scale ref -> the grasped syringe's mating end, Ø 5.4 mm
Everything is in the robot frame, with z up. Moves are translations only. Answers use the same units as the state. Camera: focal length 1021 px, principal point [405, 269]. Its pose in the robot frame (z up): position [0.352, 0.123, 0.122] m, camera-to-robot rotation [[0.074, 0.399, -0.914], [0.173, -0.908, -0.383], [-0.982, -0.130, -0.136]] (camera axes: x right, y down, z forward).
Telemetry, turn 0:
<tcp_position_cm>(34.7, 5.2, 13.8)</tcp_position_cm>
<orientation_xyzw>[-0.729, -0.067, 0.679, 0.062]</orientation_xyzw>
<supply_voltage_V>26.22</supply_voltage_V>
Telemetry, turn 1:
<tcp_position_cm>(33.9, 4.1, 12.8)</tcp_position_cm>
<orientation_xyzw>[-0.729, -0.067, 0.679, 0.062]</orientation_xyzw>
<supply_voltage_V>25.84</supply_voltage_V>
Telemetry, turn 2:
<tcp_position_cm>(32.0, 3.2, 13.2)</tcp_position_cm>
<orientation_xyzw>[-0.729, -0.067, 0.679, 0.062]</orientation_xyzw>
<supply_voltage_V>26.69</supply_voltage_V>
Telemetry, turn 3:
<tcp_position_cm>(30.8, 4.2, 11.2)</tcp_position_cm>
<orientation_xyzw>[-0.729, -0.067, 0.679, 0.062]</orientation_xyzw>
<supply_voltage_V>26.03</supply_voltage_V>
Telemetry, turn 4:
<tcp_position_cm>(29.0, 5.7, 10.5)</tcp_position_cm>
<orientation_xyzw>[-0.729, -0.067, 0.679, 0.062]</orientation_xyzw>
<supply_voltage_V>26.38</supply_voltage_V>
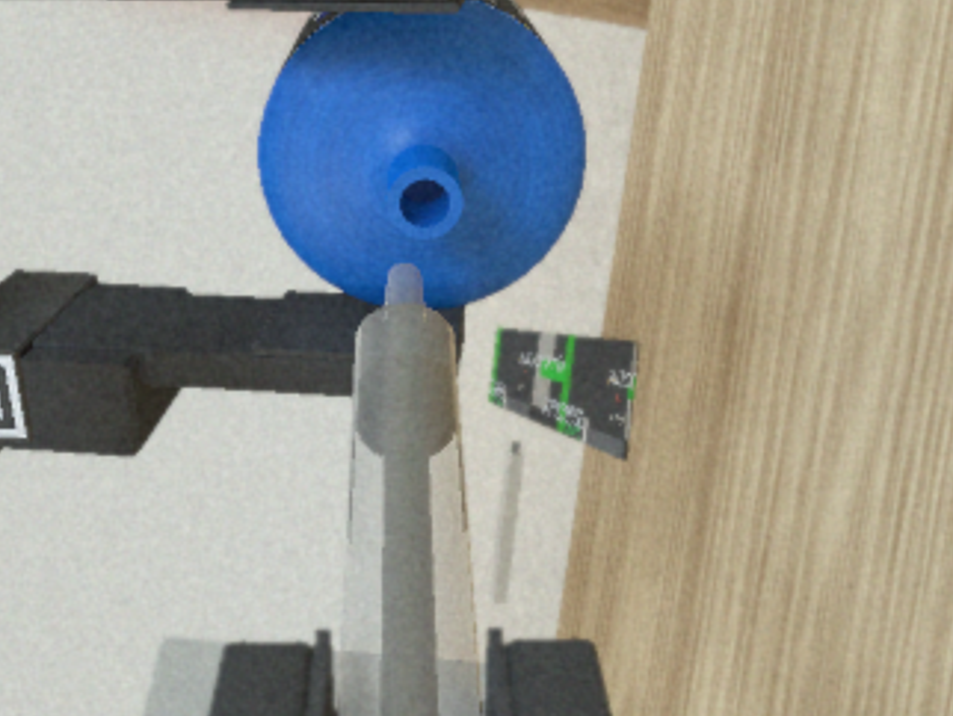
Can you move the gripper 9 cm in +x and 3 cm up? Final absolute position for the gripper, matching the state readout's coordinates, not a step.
(38.0, 5.7, 13.5)
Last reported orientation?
[-0.729, -0.067, 0.679, 0.062]
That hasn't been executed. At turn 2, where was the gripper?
(32.0, 3.2, 13.2)
